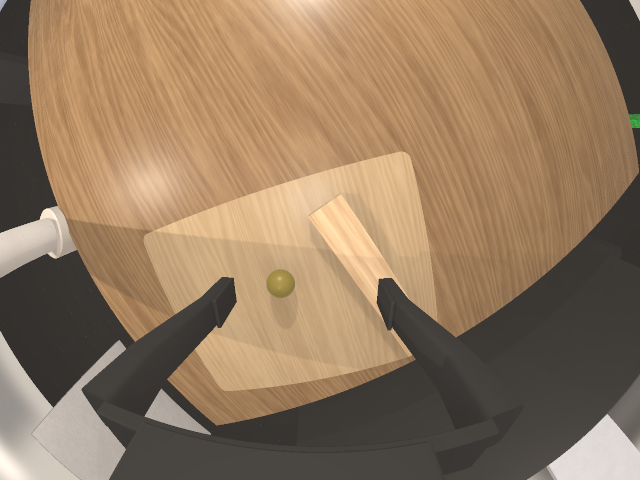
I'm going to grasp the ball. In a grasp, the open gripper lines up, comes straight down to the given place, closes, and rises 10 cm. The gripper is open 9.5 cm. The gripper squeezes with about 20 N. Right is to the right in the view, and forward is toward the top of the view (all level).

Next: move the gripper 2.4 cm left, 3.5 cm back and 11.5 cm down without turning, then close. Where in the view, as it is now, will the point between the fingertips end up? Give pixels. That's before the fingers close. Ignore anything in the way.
[290, 273]

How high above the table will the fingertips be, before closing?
1.4 cm

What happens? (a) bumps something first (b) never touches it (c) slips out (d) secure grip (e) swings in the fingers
d

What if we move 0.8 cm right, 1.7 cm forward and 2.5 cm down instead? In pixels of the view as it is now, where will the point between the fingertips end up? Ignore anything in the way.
[317, 255]

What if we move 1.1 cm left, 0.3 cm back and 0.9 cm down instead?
[290, 289]
